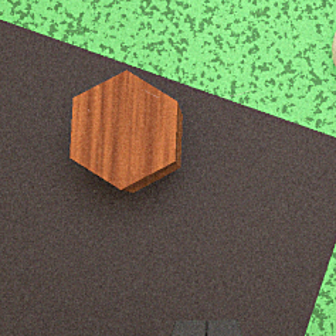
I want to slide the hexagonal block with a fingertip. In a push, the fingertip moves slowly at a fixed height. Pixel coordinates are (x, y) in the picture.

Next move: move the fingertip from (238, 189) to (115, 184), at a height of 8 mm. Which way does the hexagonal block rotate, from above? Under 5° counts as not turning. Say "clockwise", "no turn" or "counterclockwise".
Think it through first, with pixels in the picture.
In the picture, it goes mostly left.
The center of mass is at (130, 135).
The push's line passes below the center of mass.
Pushing left, below the center of mass, turns it clockwise.
Answer: clockwise
